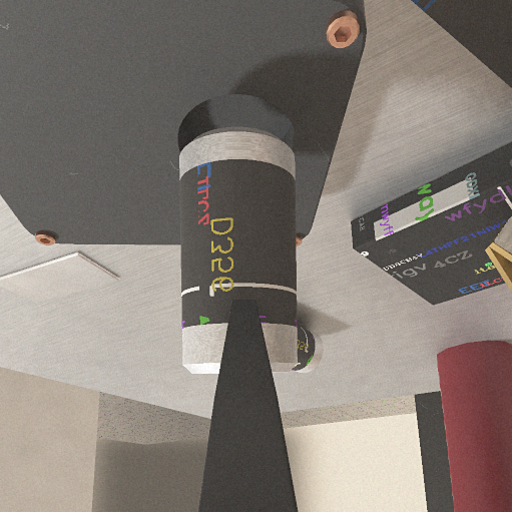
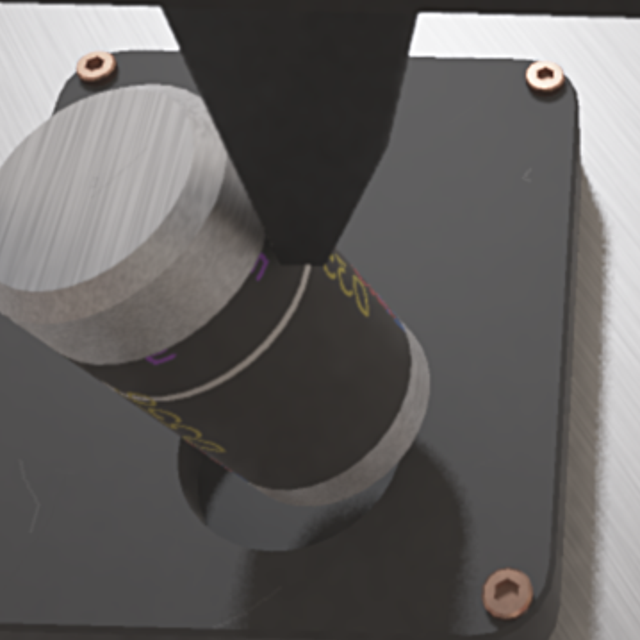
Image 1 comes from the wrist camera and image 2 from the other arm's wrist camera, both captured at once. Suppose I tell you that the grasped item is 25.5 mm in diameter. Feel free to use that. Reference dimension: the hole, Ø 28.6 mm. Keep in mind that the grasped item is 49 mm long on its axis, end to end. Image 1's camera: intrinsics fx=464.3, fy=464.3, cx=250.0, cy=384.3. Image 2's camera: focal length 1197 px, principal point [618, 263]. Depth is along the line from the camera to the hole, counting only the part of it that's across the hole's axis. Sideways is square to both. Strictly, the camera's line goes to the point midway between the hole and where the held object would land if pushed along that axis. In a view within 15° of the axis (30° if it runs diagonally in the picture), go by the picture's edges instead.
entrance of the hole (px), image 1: [236, 144]
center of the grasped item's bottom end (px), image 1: [237, 152]
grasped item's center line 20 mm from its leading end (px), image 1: [238, 243]
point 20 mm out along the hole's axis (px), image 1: [237, 216]
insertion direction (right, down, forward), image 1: [-0.02, -0.97, 0.26]
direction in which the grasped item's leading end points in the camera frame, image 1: [-0.01, -1.00, -0.02]
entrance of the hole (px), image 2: [290, 442]
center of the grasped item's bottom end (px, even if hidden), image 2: [339, 411]
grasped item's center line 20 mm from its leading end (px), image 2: [253, 335]
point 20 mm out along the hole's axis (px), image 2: [251, 371]
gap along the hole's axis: 9.4 mm
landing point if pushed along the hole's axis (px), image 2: [353, 442]
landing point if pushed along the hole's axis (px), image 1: [236, 118]

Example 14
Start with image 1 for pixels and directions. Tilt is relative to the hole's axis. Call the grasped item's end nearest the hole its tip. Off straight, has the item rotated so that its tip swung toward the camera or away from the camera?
Toward the camera

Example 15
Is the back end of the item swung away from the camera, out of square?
Yes

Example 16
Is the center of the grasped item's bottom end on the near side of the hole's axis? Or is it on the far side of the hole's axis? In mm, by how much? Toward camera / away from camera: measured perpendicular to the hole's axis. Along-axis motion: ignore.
near side, 8.0 mm

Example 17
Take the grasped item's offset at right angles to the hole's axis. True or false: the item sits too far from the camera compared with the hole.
False

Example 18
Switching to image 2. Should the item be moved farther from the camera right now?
Yes

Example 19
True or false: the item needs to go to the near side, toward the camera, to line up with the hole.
False
